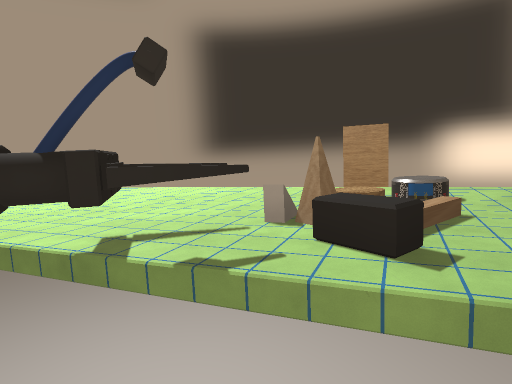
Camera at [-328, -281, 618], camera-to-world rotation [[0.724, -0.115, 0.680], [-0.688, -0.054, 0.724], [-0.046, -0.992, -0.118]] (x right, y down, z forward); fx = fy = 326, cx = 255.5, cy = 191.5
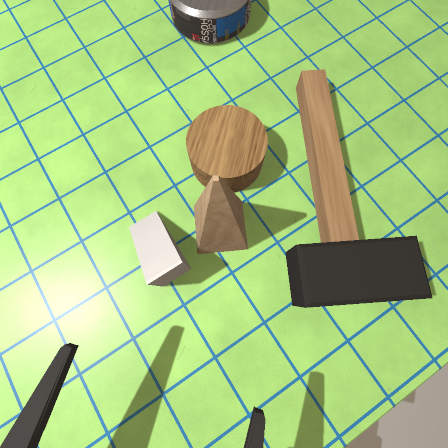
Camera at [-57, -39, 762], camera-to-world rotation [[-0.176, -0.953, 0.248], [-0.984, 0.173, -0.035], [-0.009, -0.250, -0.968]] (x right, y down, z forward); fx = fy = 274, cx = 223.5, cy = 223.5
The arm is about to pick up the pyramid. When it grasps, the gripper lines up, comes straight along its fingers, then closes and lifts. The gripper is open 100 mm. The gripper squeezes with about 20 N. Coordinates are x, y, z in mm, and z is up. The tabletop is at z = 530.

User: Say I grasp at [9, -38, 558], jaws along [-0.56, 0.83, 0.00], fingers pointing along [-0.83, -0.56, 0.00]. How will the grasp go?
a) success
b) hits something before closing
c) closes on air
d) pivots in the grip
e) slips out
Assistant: b
